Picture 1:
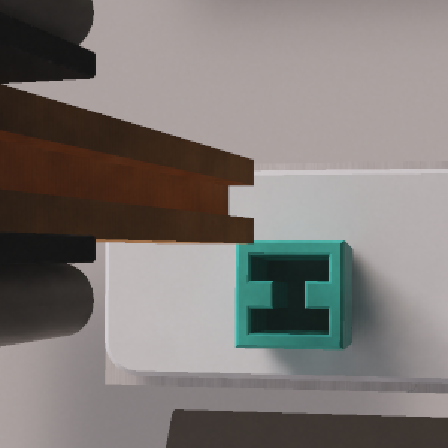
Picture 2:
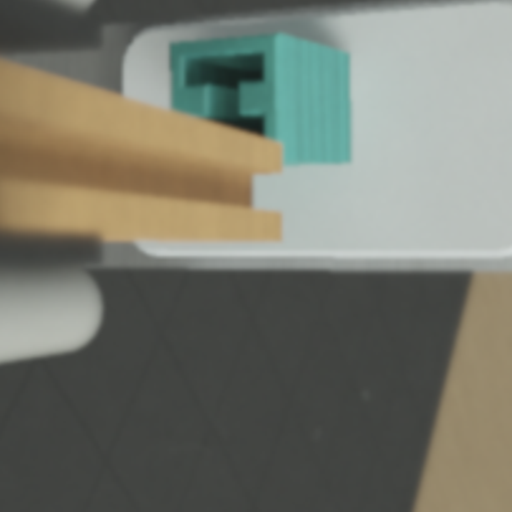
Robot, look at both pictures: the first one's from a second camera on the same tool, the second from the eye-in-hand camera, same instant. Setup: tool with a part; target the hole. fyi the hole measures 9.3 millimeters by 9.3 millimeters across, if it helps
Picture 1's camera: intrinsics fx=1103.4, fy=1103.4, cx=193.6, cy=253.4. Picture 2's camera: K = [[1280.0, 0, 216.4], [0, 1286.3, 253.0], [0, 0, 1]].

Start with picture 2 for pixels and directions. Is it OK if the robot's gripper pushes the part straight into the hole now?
No. Tilt the part's back end 3° down in the image and 7° farther from the camera, pivoting on its leading end. Shift the part 9.2 mm up in the image and 8.0 mm farther from the camera. Then slide it straight in.
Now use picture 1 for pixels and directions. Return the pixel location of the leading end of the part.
[215, 202]
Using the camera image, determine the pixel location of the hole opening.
[288, 294]
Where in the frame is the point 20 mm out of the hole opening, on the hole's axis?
[267, 293]
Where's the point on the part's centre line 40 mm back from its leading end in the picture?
[55, 179]
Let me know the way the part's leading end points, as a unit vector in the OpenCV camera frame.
[0.32, 0.00, 0.95]
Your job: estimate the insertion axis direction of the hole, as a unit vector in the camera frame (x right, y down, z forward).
[0.19, 0.04, 0.98]
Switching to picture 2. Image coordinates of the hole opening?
[222, 99]
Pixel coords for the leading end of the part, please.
[237, 193]
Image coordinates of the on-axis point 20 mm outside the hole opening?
[125, 84]
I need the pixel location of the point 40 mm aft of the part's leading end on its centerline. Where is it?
[51, 166]
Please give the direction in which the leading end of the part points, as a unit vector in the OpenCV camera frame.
[0.32, 0.00, 0.95]
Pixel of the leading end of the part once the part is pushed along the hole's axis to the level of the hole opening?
[285, 193]
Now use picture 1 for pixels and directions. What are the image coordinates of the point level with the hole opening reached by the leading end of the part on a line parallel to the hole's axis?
[231, 210]
